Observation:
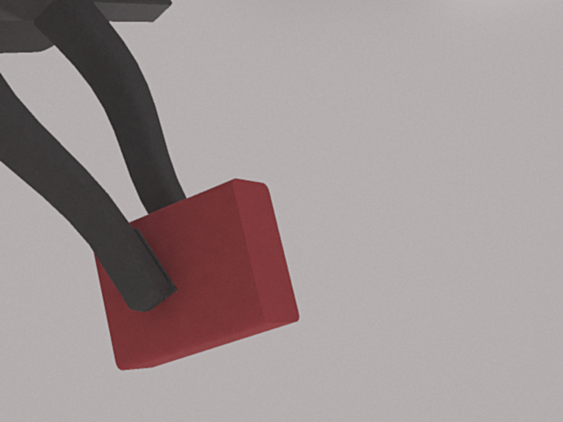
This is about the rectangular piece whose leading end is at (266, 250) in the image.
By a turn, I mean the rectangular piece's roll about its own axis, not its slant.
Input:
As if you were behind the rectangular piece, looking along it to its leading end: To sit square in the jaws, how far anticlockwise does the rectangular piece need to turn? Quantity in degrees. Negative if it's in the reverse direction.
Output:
-14

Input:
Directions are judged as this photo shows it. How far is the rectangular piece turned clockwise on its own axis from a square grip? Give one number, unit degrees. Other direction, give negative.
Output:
14

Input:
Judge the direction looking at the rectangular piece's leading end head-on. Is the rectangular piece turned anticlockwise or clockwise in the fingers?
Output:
clockwise

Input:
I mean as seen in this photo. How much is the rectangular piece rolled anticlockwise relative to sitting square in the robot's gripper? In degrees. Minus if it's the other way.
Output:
-14
